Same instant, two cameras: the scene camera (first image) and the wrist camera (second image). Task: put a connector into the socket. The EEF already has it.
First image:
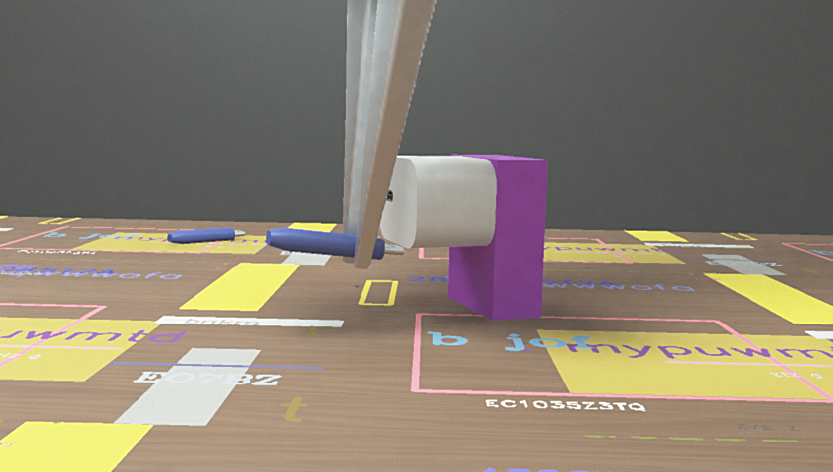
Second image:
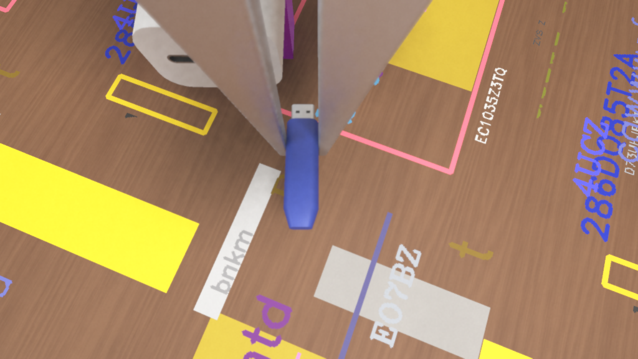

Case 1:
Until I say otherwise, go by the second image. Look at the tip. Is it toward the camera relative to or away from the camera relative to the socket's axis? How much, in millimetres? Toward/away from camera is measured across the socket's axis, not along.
Away, 5 mm
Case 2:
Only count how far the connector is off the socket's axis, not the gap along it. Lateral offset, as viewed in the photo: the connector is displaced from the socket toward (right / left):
Right
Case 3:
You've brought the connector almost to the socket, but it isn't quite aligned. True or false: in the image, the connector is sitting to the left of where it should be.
False
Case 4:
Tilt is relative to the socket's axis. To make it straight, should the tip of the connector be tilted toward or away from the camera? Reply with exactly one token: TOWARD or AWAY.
TOWARD
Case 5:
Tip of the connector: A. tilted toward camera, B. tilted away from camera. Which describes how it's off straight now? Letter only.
B
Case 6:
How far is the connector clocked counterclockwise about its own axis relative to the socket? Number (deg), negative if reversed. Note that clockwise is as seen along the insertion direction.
+0.3
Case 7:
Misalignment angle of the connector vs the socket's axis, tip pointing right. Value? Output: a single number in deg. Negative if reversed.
+1.4
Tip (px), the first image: (399, 250)
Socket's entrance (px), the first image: (388, 195)
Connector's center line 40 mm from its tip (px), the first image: (280, 238)
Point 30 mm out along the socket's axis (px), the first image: (309, 195)
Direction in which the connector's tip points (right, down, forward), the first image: [0.93, 0.09, 0.36]
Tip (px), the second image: (303, 105)
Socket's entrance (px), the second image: (183, 59)
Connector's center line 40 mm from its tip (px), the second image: (301, 216)
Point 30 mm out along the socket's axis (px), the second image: (172, 150)
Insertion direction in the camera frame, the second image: [0.01, -0.97, 0.23]
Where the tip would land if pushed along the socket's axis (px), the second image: (303, 85)
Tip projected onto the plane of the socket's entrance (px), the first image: (422, 249)
